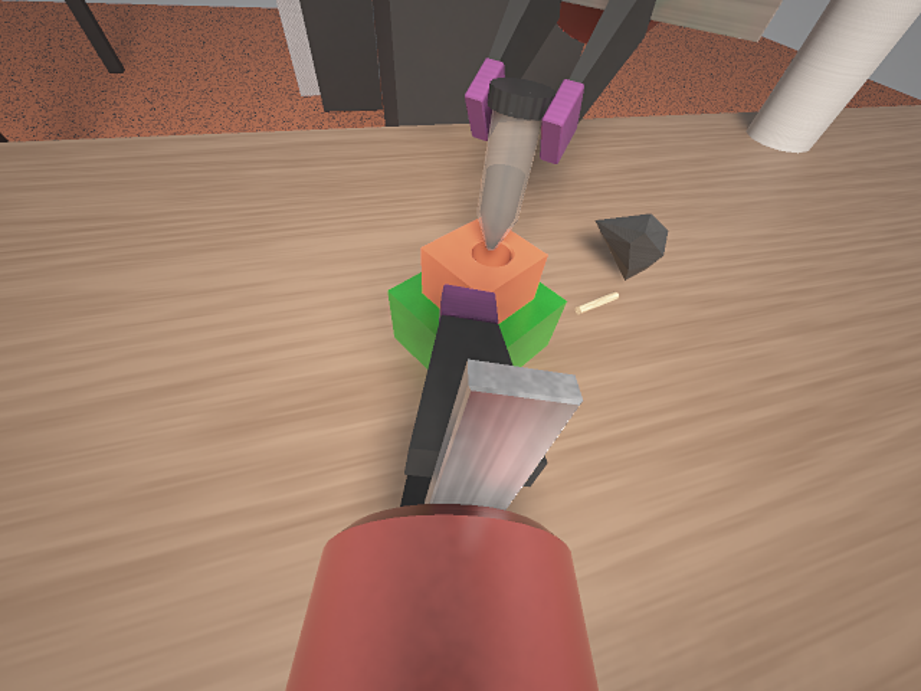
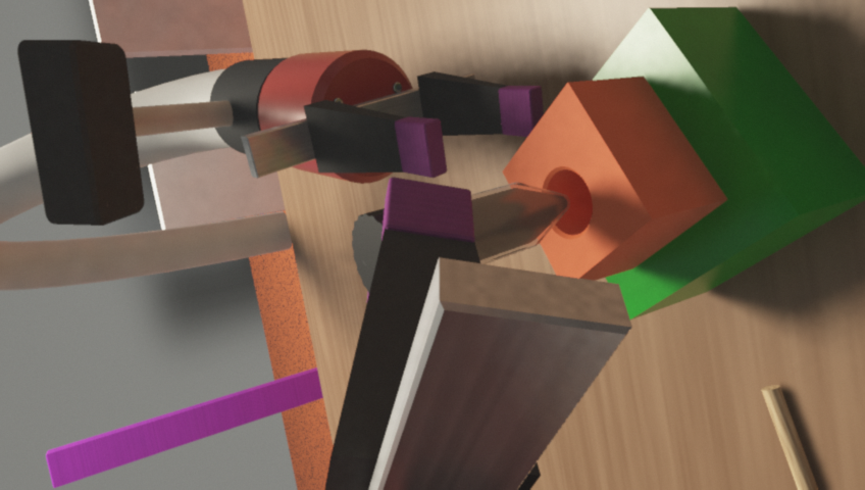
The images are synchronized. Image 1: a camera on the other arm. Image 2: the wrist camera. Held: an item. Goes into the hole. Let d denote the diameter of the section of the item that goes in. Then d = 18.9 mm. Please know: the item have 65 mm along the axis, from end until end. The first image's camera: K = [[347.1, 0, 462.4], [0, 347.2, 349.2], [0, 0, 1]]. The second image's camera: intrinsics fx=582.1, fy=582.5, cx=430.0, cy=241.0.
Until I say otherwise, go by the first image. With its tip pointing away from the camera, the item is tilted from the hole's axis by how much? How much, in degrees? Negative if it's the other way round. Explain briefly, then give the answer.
If it were straight, the item would be seen about 53° from end-on
It's seen about 58° from end-on
Its back end leans 58 - 53 = 5° away from the camera, so its tip points towards the camera
So: -5
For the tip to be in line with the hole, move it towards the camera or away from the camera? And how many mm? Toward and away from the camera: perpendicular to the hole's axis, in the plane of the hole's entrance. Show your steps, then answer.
The first image: tip at [490, 248], hole at [492, 251]
The second image: tip at [564, 201], hole at [565, 203]
Let g be the gap along the axis, d the offset away from the first image's camera, and s the offset to the right in the first image
s ≈ -1.0 mm
In the first image it looks 1.7 mm out along the axis: 0.79 g + 0.61 d = 1.7
In the second image it looks 0.3 mm out along the axis: 0.75 g - 0.59 d + 0.3 s = 0.3
Solving: g = 1.5 mm, d = 0.9 mm
So: Towards, 0.9 mm
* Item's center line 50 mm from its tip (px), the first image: [514, 133]
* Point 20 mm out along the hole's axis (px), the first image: [498, 215]
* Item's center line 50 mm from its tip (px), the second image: [425, 245]
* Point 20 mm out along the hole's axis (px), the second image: [512, 214]
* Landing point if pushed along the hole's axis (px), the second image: [568, 201]
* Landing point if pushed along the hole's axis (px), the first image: [490, 250]
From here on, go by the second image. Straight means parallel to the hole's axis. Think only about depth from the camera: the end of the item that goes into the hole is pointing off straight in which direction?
Away from the camera
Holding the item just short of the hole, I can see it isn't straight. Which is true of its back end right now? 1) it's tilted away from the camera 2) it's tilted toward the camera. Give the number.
2
